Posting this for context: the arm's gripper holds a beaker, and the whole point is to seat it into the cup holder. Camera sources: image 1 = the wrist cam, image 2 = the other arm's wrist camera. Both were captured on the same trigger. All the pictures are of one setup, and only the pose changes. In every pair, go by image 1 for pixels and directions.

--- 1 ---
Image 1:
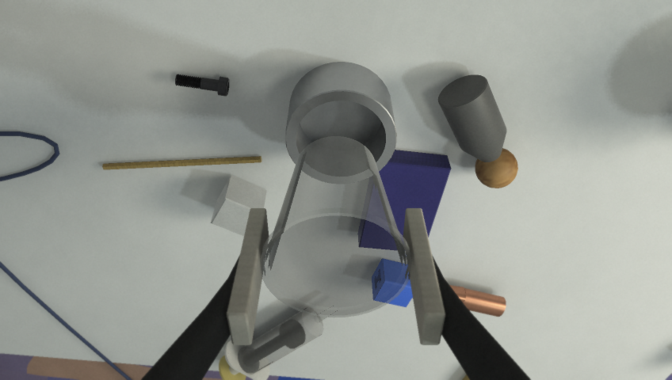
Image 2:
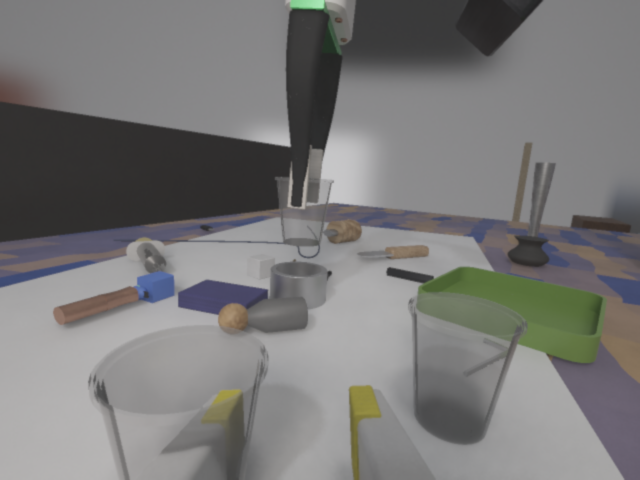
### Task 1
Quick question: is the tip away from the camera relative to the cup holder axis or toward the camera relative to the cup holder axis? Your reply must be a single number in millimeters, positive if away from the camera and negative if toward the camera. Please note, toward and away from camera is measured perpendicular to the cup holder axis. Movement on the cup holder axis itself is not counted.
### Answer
-0.7

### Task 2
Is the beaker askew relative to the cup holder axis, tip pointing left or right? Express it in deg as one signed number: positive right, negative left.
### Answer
0.0

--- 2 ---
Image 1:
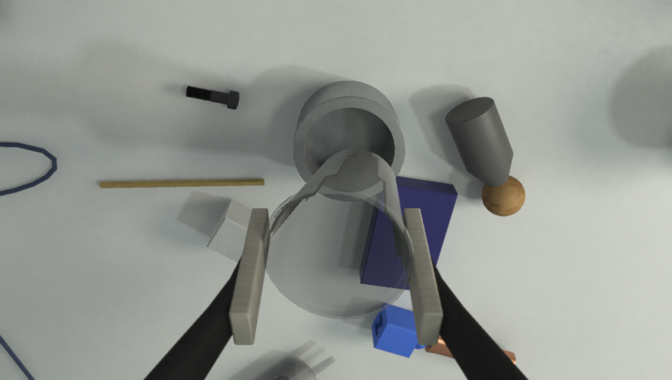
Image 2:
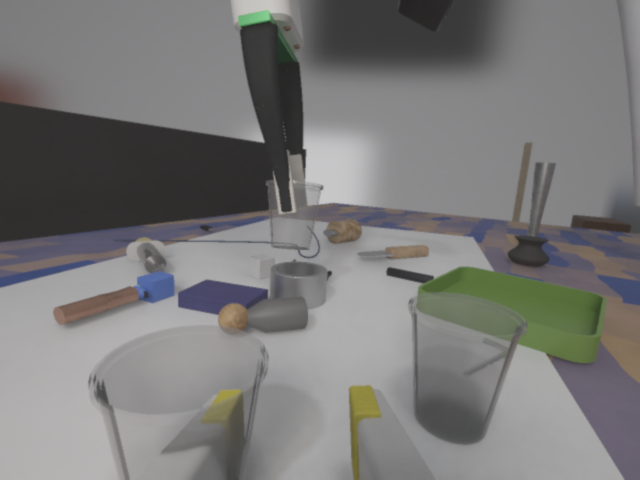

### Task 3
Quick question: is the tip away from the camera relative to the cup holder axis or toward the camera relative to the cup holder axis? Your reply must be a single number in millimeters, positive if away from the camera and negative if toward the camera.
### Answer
7.3

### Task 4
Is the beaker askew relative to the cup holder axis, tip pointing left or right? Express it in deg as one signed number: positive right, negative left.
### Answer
9.5

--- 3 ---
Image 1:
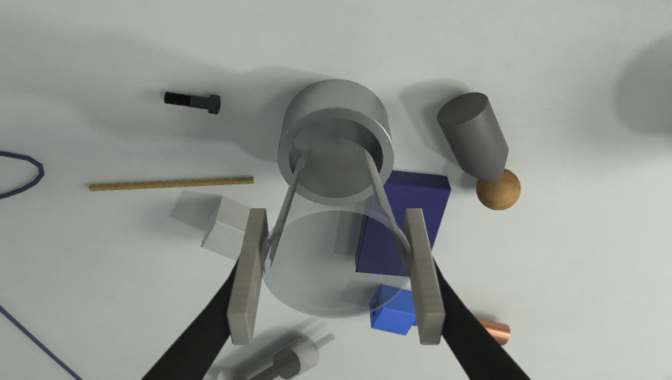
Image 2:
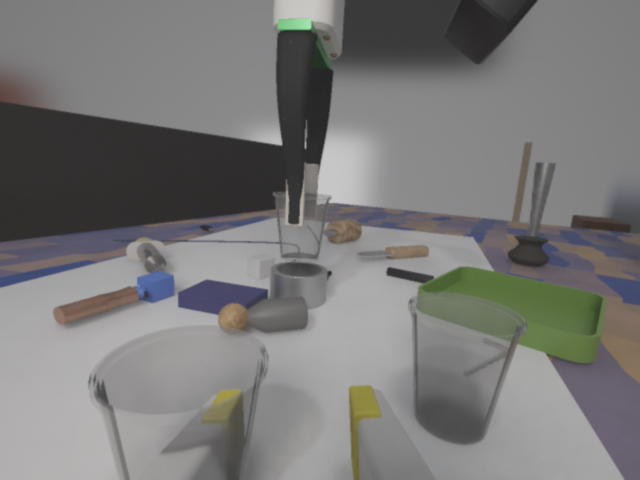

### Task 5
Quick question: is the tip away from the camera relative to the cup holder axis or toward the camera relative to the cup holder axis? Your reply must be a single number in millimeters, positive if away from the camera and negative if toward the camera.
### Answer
0.0

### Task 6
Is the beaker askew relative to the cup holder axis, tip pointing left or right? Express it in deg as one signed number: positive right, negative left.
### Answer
0.0

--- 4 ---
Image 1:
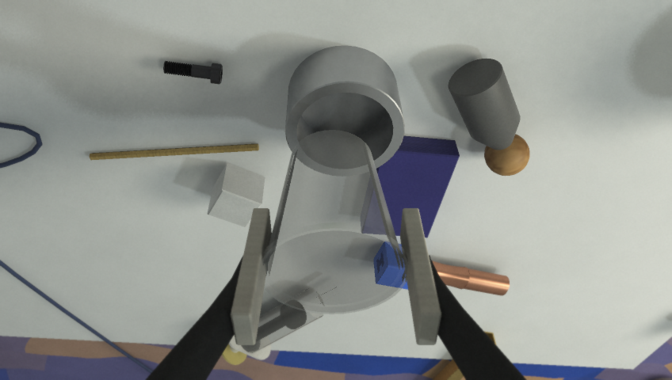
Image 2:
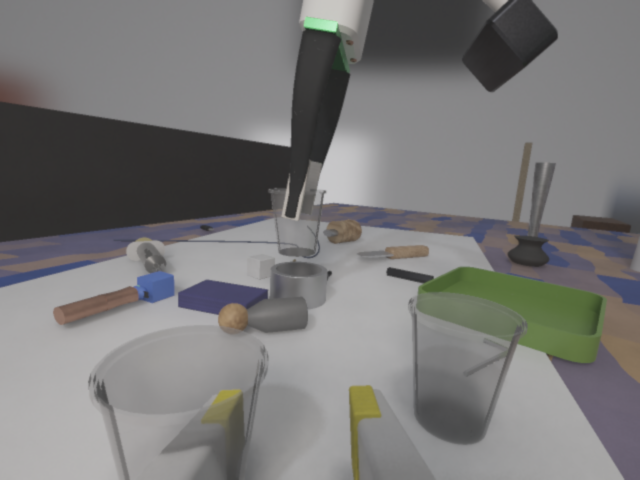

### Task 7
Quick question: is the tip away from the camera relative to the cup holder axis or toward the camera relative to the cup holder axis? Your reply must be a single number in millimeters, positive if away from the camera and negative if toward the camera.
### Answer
3.2

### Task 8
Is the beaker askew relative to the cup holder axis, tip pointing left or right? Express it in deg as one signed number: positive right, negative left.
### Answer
0.1
